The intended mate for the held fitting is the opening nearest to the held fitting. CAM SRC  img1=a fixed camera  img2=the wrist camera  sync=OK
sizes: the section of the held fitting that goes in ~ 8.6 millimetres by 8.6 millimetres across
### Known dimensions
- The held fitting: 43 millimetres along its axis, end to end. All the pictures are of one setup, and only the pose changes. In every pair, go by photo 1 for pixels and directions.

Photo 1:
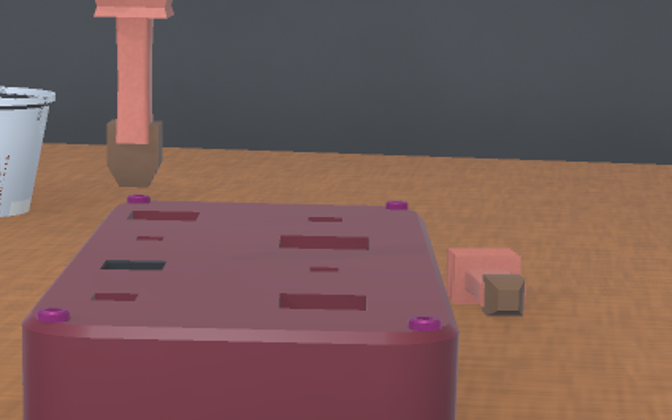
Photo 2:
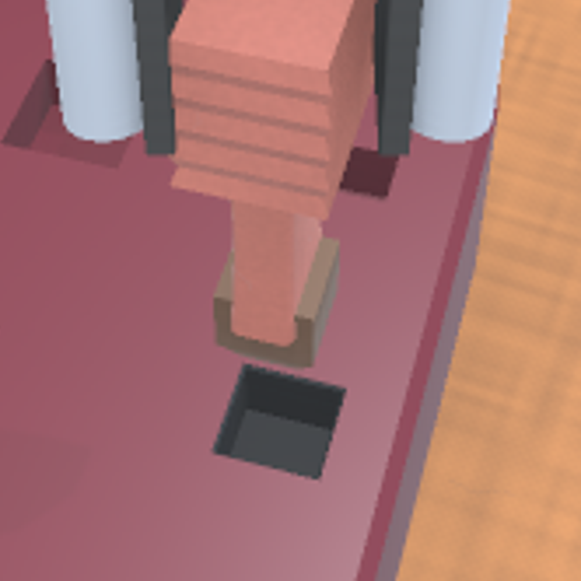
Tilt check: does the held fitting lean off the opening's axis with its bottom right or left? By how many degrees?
0.0°
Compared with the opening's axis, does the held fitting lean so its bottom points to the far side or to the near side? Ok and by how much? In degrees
0.0°
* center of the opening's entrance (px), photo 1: (133, 265)
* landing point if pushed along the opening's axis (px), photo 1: (134, 264)
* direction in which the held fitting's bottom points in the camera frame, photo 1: [-0.02, 0.97, 0.24]

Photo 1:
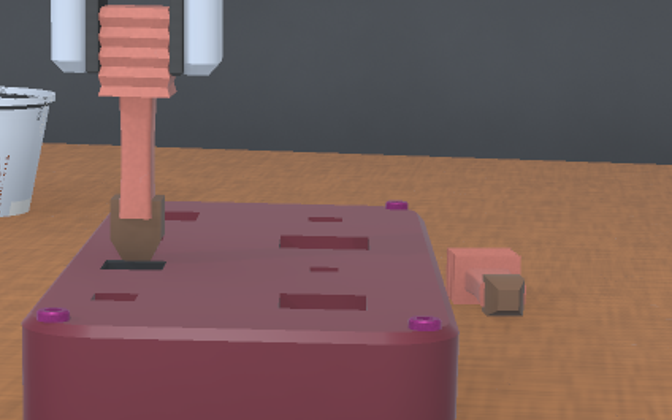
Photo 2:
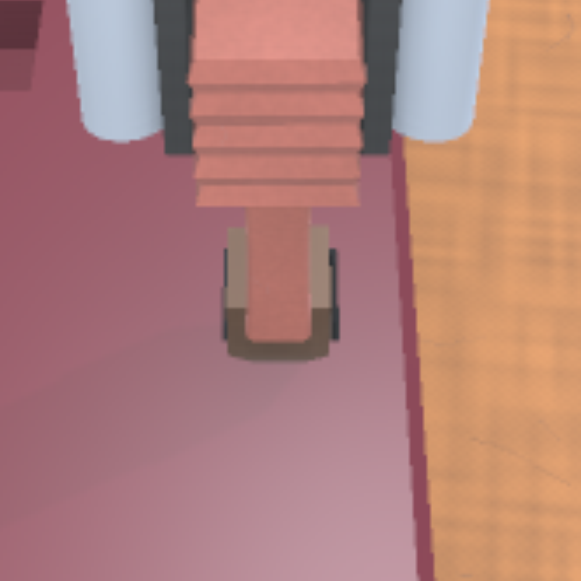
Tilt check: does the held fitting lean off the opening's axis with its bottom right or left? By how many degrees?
left, 0.2°
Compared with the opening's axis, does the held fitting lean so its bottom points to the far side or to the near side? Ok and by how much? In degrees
near side, 0.3°
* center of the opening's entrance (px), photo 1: (133, 265)
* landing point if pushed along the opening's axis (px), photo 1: (137, 260)
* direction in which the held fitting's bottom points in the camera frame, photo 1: [-0.03, 0.97, 0.24]

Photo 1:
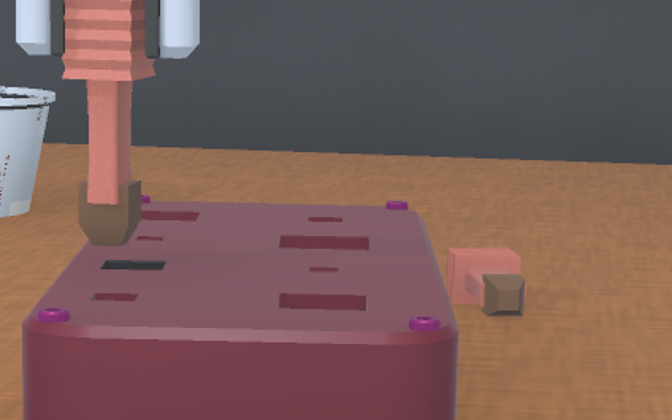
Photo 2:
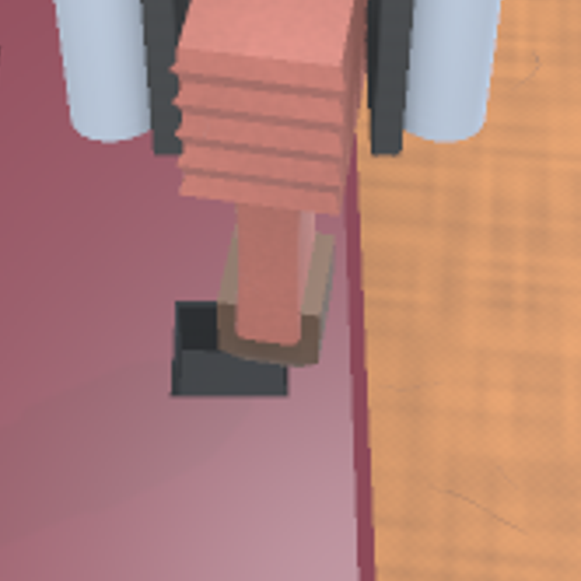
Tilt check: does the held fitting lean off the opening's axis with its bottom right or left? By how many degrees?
0.0°
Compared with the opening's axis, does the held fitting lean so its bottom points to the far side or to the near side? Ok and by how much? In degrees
0.0°
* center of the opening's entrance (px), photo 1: (133, 265)
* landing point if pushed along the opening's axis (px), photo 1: (110, 263)
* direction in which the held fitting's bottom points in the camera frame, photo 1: [-0.02, 0.97, 0.24]
